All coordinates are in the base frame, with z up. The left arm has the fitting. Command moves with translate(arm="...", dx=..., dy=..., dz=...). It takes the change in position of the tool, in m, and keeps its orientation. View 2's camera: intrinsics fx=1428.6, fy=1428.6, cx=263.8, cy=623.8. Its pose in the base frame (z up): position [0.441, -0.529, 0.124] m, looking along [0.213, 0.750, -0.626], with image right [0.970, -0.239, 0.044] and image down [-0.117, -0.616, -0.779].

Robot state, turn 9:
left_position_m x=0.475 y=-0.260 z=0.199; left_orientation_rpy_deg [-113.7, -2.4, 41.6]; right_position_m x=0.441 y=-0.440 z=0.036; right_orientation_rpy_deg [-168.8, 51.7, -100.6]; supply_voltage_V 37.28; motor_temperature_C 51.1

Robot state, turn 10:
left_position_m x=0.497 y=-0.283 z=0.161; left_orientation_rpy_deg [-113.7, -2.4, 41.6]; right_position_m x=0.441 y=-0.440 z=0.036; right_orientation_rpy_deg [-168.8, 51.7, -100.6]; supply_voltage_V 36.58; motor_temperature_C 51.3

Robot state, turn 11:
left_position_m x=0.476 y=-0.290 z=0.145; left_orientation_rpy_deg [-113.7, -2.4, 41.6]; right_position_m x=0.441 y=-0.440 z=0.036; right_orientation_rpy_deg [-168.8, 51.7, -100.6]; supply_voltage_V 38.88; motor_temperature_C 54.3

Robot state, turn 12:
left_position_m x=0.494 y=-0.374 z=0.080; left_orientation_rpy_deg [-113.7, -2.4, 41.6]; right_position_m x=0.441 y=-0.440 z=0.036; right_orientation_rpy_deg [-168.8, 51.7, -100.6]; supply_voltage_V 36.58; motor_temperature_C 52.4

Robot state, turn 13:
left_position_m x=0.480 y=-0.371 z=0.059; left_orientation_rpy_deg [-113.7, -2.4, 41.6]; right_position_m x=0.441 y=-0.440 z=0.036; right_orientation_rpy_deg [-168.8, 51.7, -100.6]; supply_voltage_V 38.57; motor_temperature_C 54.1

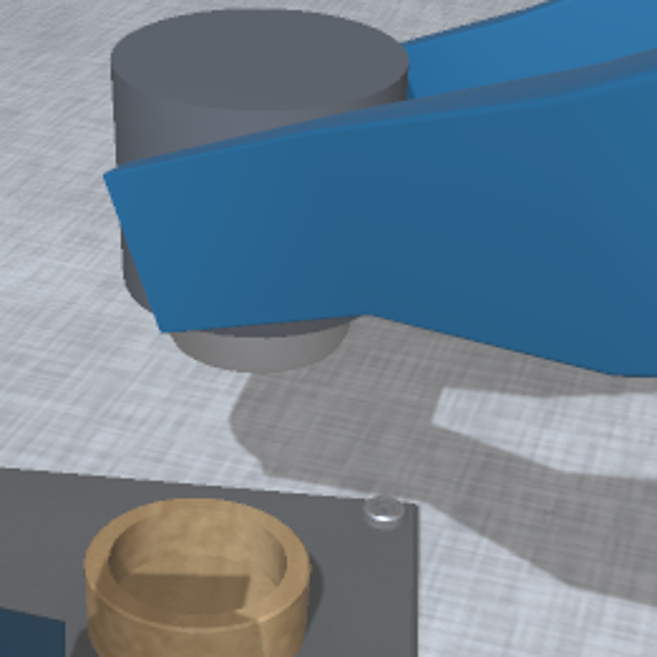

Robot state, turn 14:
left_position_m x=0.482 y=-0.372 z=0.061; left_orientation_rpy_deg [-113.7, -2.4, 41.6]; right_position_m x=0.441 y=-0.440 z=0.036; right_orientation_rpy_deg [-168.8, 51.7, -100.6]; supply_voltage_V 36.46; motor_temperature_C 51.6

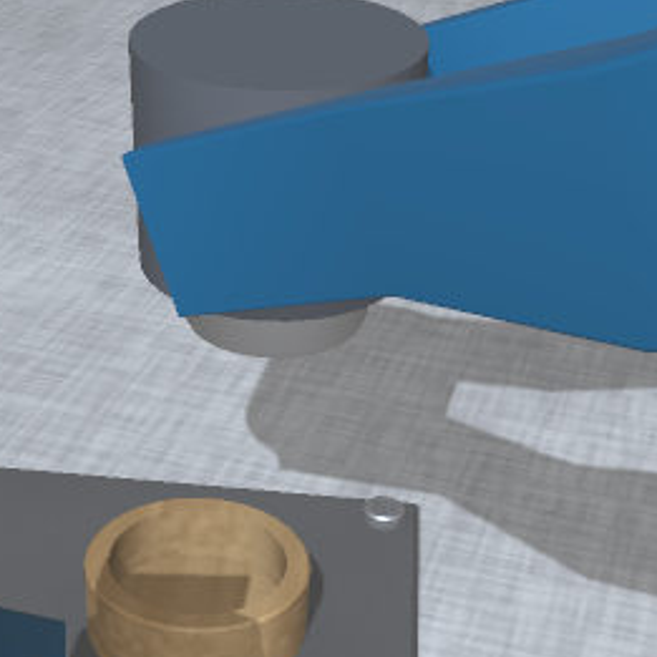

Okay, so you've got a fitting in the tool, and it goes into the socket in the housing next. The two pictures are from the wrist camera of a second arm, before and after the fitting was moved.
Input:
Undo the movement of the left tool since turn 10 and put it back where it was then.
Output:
translate(arm="left", dx=0.015, dy=0.089, dz=0.100)

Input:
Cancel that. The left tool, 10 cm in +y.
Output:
translate(arm="left", dx=0.000, dy=0.100, dz=0.000)
